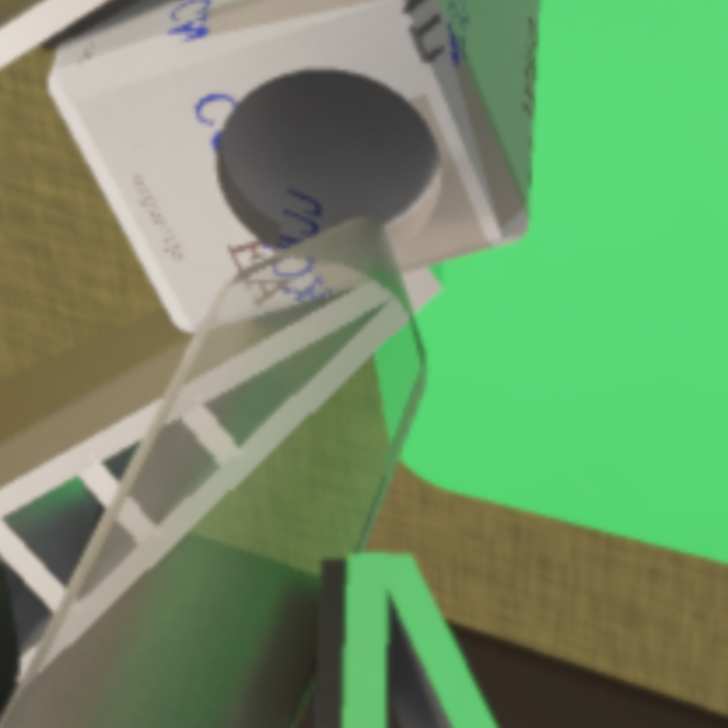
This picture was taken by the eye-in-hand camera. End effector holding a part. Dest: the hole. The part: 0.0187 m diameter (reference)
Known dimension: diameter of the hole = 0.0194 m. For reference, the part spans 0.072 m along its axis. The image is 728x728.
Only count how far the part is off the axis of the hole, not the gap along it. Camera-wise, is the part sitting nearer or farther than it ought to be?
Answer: farther
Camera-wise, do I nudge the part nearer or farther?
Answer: nearer
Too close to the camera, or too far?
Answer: Too far.
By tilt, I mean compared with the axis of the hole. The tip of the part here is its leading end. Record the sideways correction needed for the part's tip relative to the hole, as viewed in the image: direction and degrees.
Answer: Left, 10°
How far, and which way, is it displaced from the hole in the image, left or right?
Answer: 4.0 mm right
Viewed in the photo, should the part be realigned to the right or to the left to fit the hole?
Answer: Left
